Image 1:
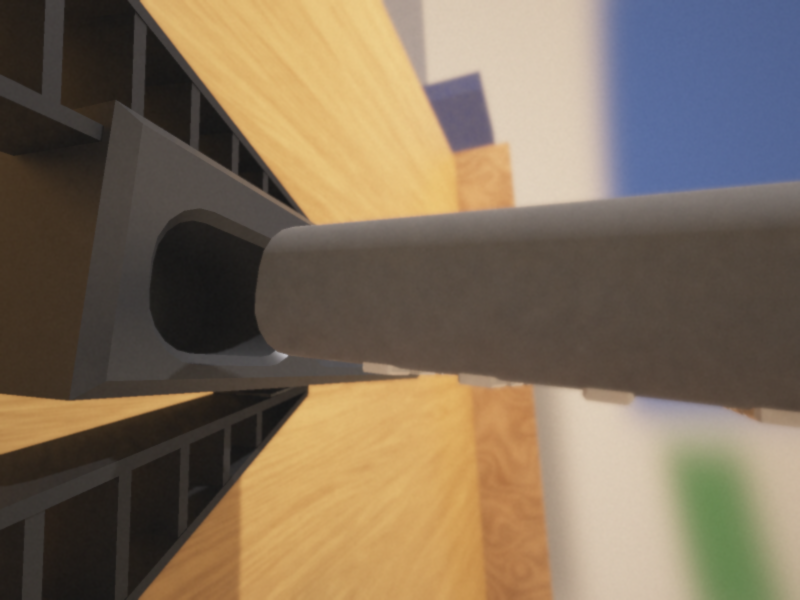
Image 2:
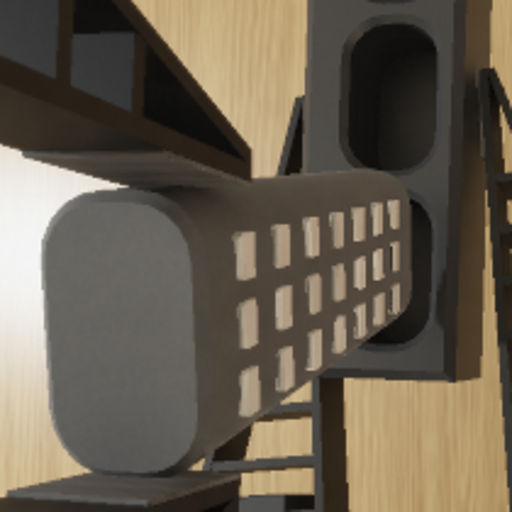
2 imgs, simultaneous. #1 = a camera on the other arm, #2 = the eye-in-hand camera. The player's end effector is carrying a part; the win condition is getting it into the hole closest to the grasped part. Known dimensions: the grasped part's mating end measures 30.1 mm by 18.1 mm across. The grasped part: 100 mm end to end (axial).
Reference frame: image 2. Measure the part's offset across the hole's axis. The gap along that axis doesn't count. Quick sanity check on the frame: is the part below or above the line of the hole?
Above
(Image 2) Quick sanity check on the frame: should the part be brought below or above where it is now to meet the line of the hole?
Below
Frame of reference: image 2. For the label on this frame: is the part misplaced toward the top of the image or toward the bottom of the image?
Top
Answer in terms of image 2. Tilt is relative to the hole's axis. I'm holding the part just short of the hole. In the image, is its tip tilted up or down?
Up
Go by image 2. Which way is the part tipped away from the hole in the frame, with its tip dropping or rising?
rising
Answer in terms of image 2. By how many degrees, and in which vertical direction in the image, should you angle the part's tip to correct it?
9.4° down
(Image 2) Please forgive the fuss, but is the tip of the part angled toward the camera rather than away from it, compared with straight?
No
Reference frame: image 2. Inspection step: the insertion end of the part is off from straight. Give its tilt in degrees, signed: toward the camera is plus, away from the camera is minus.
-5.8°
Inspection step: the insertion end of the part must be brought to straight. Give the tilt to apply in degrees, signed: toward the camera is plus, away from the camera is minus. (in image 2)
5.8°
